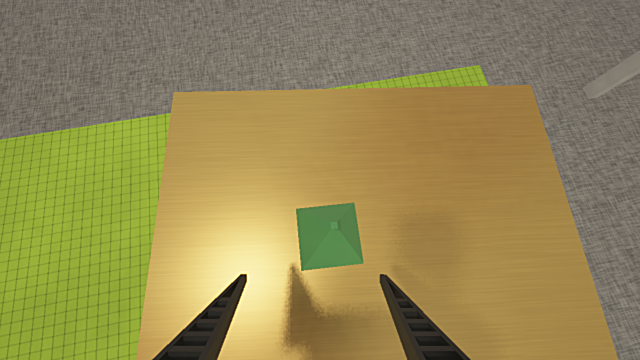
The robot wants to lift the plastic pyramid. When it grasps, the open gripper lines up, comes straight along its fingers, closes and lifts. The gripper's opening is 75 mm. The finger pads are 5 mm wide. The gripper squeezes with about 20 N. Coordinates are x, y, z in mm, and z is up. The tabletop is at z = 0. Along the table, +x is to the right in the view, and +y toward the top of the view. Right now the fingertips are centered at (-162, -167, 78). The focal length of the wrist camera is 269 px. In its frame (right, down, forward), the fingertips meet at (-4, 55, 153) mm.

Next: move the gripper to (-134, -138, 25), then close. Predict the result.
It's held firmly, and lifts cleanly.

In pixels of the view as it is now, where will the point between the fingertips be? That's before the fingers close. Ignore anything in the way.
(349, 236)
